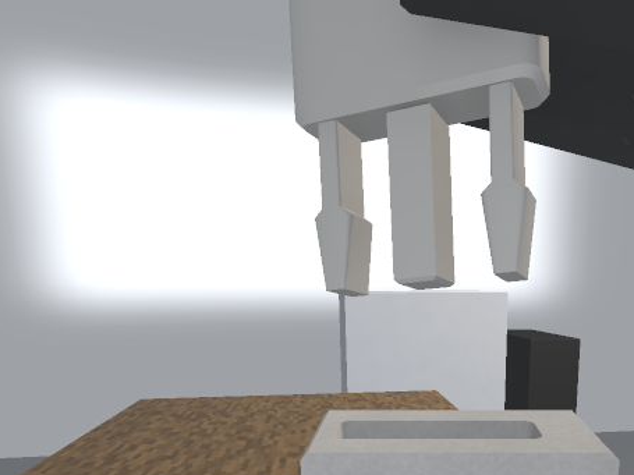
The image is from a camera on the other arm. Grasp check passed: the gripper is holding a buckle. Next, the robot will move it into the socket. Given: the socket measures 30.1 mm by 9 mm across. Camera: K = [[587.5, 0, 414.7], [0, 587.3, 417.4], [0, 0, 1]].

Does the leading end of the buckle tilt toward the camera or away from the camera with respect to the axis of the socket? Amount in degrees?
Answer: toward, 12 degrees
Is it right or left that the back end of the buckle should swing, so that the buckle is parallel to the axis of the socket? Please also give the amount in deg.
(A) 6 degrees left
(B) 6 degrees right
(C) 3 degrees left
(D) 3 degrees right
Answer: D
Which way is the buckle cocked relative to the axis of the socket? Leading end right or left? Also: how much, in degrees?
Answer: right, 3 degrees
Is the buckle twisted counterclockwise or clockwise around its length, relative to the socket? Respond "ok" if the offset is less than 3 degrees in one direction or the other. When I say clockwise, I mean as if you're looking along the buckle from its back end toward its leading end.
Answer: clockwise
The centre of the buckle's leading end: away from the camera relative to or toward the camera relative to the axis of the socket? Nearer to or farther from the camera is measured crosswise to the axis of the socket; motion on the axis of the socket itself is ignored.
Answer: toward
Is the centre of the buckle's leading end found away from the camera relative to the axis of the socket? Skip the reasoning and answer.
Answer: no
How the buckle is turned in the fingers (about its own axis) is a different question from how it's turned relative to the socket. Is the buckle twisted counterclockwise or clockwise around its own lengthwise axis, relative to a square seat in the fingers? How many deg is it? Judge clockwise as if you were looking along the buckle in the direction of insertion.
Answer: clockwise, 24 degrees
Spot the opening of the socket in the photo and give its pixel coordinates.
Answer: (438, 429)
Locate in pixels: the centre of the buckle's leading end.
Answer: (425, 285)
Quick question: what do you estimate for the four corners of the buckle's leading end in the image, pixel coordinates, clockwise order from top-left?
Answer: (324, 290), (516, 271), (528, 280), (351, 296)
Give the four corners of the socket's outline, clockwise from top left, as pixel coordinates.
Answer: (341, 420), (532, 420), (544, 438), (333, 438)
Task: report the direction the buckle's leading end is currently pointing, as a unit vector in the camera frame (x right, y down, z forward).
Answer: [0.04, 1.00, 0.08]
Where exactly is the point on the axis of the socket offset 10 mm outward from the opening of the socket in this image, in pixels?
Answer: (438, 363)
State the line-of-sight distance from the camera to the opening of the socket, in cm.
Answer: 8.8 cm
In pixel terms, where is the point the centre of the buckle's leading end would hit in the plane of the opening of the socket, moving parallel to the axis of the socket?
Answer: (424, 436)
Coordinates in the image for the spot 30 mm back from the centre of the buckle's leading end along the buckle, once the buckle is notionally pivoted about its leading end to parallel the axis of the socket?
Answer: (426, 28)
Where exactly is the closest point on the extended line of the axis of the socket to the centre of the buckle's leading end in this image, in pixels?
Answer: (439, 283)
